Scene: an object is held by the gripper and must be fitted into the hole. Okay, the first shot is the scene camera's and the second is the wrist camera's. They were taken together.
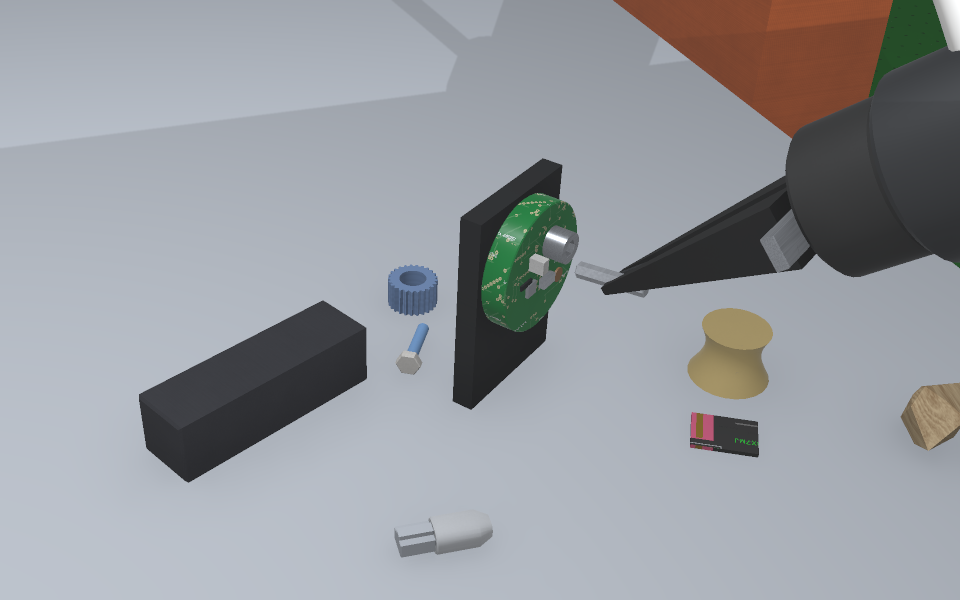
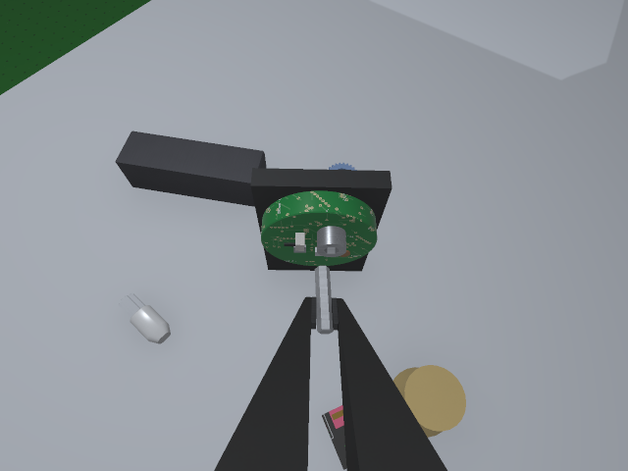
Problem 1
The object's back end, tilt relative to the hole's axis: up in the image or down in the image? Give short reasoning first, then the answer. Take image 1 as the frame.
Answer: Tip at (578, 269)
10 mm back along its center line: (597, 275)
If it were straight, that would be at (597, 276)
The difference has a component of 1.6 px up in the image
At about 2.2 px/mm, that's 1.6 / 2.2 = 0.7 mm
Its back end leans asin(0.7 / 10) = 4° that way, so its tip points down in the image
Final answer: Up
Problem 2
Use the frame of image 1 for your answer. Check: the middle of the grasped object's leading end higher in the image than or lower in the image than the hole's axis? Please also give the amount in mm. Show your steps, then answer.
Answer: Tip at (578, 269), hole at (570, 248)
Gap along the axis ≈ 7.4 mm
Pushed straight in, it lands at (564, 263)
Its miss has a component of 16.5 px down in the image
Scale that way ≈ 2.17 px/mm
Offset = 16.5 / 2.17 = 7.6 mm
Final answer: Lower, 7.6 mm
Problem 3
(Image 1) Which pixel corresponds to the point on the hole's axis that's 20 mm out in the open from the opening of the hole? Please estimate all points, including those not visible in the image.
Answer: (608, 263)
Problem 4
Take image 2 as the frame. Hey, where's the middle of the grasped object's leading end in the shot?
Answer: (322, 268)
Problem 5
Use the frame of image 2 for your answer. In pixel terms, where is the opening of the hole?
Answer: (331, 250)
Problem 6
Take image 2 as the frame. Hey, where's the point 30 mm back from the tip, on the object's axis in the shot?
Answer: (324, 323)
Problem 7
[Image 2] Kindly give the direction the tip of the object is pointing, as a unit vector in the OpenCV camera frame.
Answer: [-0.03, -0.86, 0.51]
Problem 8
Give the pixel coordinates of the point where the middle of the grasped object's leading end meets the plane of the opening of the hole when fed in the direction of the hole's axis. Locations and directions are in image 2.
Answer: (322, 255)
